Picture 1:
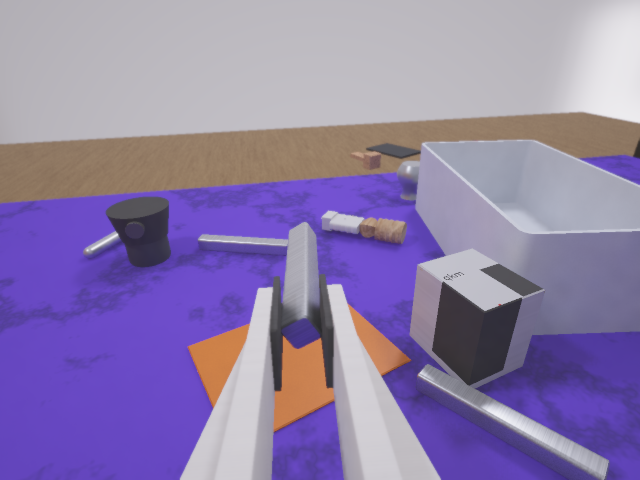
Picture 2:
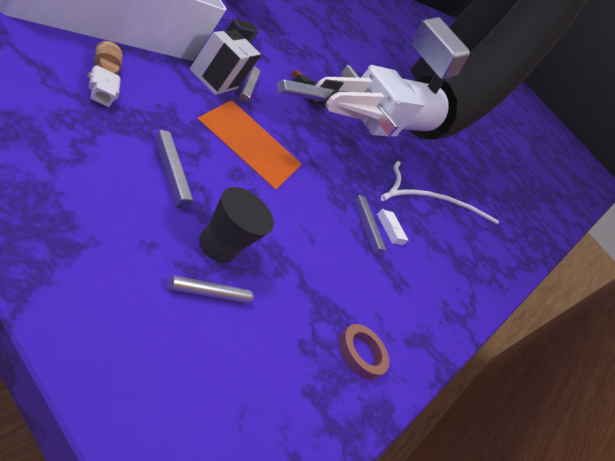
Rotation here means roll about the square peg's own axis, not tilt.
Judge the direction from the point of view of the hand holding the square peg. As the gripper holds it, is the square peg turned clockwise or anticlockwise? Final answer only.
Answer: anticlockwise
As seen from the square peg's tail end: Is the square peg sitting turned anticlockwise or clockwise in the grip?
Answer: anticlockwise
